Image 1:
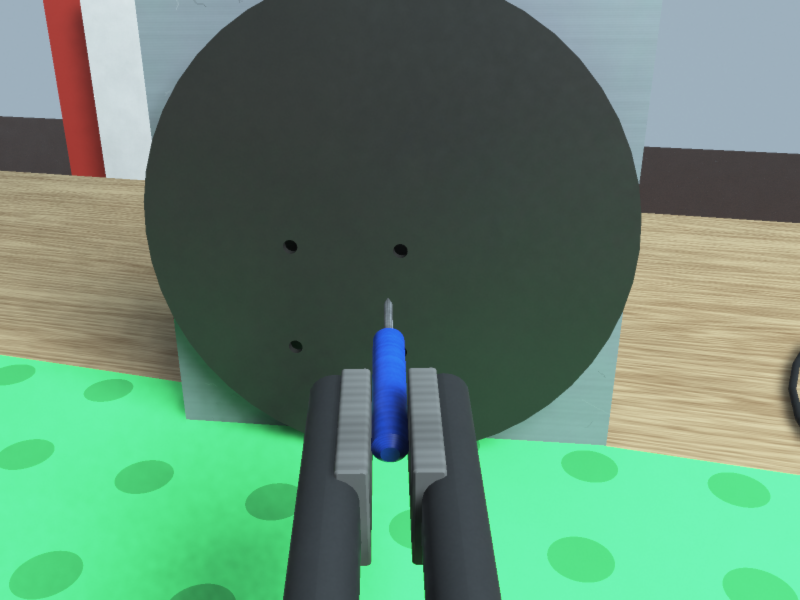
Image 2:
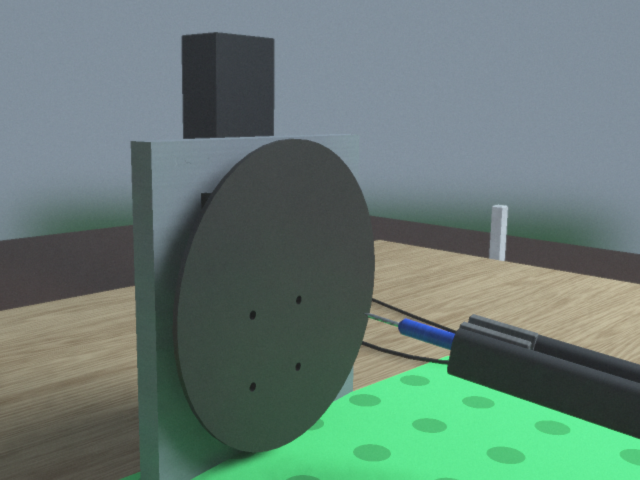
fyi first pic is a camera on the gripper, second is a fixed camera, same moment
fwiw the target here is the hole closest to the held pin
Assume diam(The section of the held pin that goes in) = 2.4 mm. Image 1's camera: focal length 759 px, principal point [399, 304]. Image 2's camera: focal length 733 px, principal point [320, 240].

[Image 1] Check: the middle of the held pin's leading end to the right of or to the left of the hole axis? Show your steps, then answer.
Leading end at [387, 298], hole at [400, 251]
Gap along the axis ≈ 40.4 mm
Pushed straight in, it lands at [403, 252]
Its miss has a component of 3.0 px right
Scale that way ≈ 3.02 px/mm
Offset = 3.0 / 3.02 = 1.0 mm
Answer: right

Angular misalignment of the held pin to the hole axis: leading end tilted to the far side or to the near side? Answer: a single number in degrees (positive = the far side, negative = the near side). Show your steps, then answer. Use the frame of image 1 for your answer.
Leading end at [387, 298]
50 mm back along its center line: [389, 411]
If it were straight, that would be at [360, 383]
The difference has a component of 19.7 px to the far side
At about 3.87 px/mm, that's 19.7 / 3.87 = 5.1 mm
Its tail end leans asin(5.1 / 50) = 6° that way, so its leading end points to the near side
Answer: -6

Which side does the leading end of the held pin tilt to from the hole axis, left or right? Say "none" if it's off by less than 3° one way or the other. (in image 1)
left
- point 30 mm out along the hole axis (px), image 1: [389, 283]
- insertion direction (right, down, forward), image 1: [0.11, -0.38, 0.92]
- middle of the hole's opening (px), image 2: [298, 300]
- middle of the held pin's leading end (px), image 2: [363, 313]
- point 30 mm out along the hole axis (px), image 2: [345, 309]
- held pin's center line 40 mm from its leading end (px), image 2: [438, 337]
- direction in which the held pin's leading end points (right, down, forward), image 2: [-0.87, -0.24, 0.43]
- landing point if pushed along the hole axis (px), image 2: [299, 300]
